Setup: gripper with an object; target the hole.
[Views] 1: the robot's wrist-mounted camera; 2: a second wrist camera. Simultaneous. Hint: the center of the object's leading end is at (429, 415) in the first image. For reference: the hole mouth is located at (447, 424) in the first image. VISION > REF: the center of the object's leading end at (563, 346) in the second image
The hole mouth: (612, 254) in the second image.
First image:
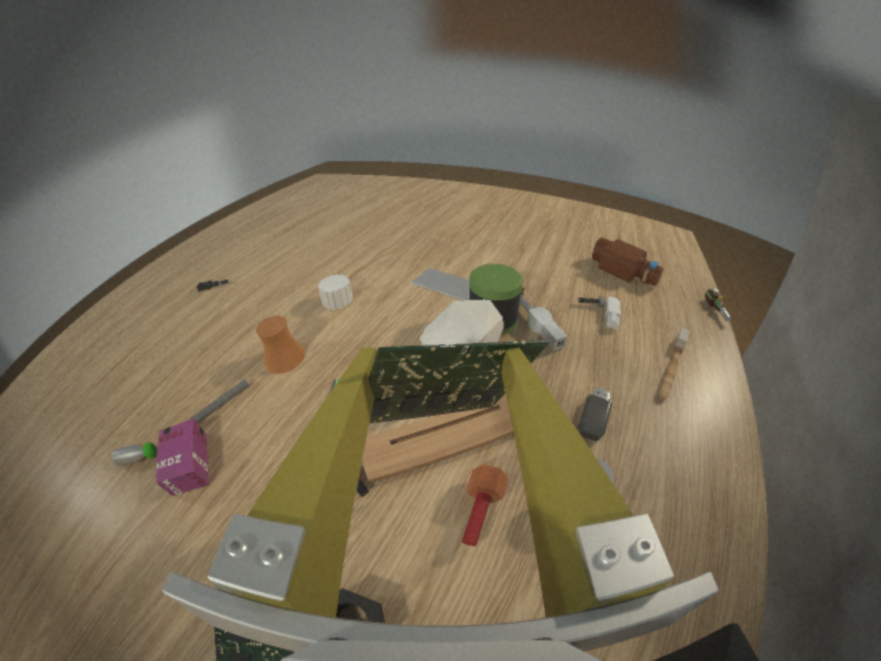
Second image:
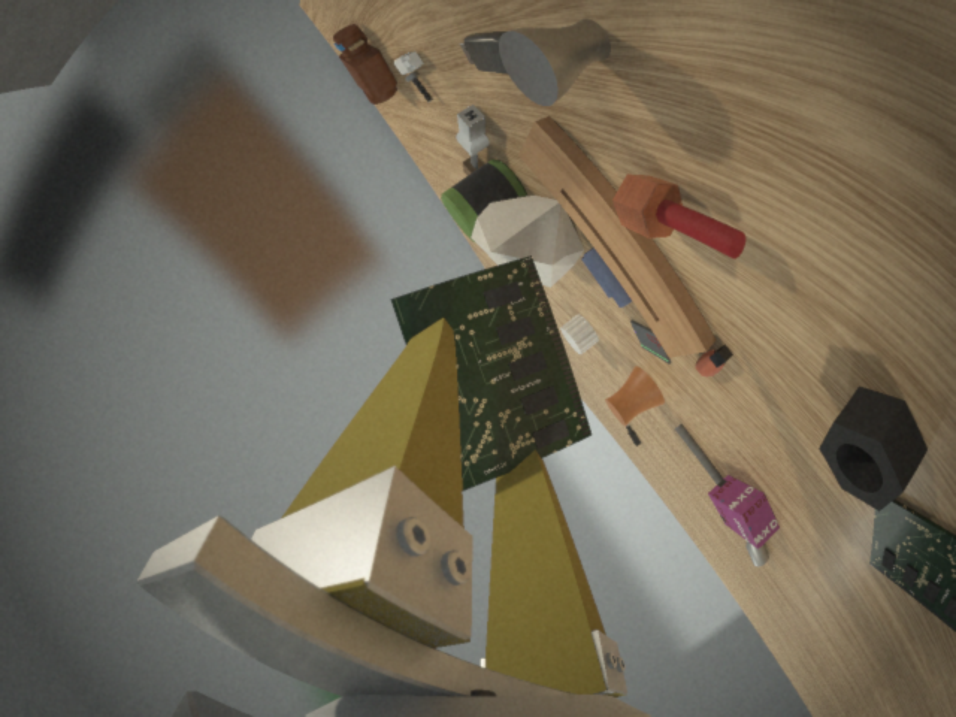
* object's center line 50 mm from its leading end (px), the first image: (469, 355)
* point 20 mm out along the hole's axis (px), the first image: (449, 413)
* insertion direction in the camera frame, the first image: [-0.07, 0.58, 0.81]
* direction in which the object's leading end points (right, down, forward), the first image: [-0.33, 0.65, 0.69]
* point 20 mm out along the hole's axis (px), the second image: (583, 275)
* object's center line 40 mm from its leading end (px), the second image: (468, 382)
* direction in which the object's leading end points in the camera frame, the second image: [0.93, -0.33, 0.18]
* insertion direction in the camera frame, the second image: [0.78, -0.59, 0.20]
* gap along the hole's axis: 52.2 mm
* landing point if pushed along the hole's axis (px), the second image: (643, 279)
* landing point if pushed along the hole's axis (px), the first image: (426, 444)

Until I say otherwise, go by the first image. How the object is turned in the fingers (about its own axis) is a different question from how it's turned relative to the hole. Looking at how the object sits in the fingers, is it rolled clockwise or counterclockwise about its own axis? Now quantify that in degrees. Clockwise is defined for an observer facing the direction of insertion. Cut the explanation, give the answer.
counterclockwise, 19°

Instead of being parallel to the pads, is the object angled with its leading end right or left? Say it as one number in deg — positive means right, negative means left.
-19

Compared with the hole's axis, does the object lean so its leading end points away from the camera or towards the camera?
towards

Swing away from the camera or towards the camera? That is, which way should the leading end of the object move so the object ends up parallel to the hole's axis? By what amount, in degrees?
away, 10°

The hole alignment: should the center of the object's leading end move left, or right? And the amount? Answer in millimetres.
right, 10.5 mm

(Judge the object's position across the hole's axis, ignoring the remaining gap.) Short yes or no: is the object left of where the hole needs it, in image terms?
Yes

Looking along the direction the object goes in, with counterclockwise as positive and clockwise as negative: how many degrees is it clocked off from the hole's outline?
-3°

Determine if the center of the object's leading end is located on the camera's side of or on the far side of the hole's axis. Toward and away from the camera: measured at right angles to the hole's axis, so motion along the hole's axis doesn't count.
camera's side

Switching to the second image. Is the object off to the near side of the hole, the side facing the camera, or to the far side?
near

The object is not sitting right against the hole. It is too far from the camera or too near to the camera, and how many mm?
Too near to the camera, by 7.1 mm.

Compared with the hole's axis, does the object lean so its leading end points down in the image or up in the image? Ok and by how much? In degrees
down, 17°

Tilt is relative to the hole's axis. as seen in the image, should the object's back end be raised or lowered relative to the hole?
it should be lowered.
